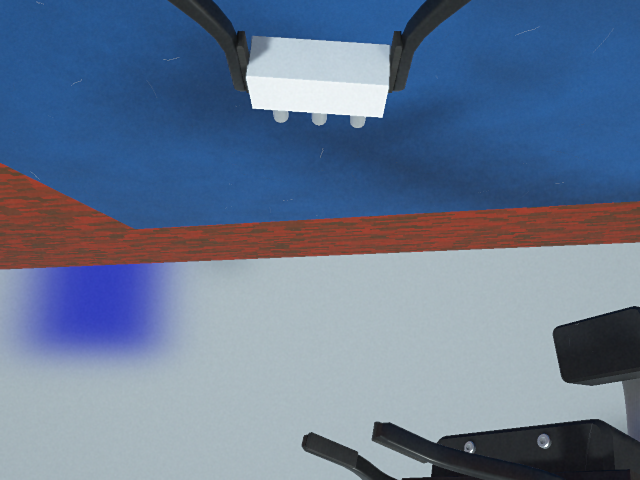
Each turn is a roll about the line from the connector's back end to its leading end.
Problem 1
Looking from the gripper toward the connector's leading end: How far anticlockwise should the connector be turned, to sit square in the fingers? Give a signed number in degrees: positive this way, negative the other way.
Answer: 5
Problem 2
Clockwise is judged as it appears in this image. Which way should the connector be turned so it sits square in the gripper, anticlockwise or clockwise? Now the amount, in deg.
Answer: 5 degrees anticlockwise
